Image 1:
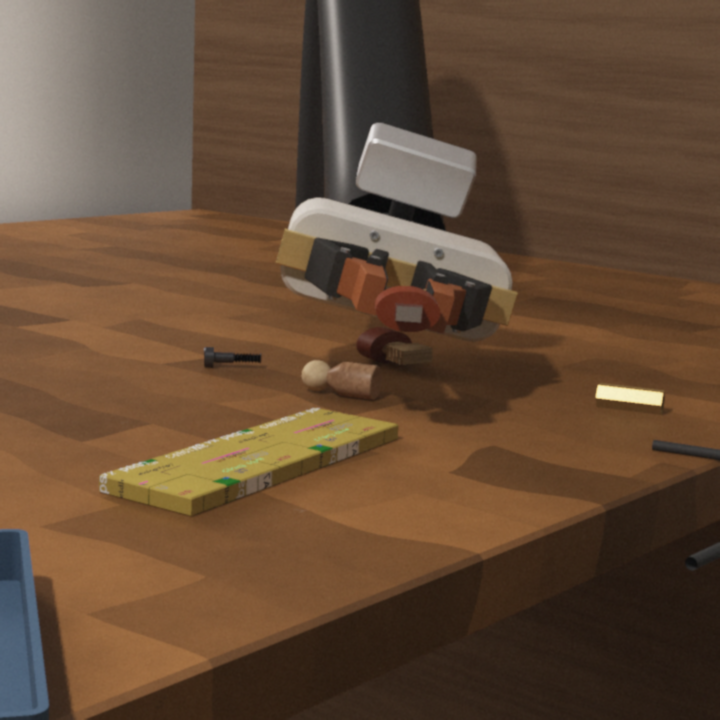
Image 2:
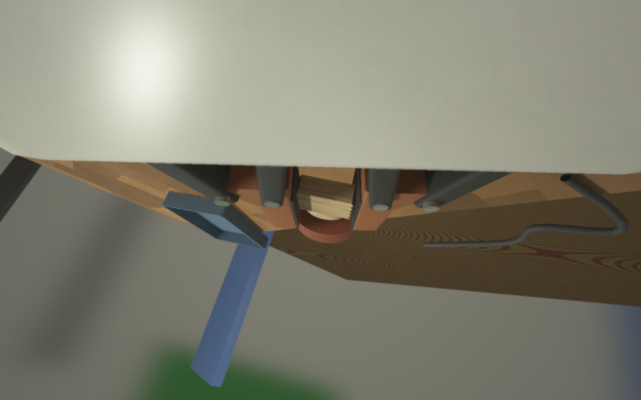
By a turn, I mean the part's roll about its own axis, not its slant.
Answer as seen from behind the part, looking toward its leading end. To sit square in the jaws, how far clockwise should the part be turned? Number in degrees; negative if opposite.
-11
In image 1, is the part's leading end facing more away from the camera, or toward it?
toward
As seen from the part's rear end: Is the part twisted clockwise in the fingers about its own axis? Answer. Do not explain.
yes
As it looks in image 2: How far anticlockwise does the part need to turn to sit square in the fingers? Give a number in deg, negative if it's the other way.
11
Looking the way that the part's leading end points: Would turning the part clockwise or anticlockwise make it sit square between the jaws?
anticlockwise
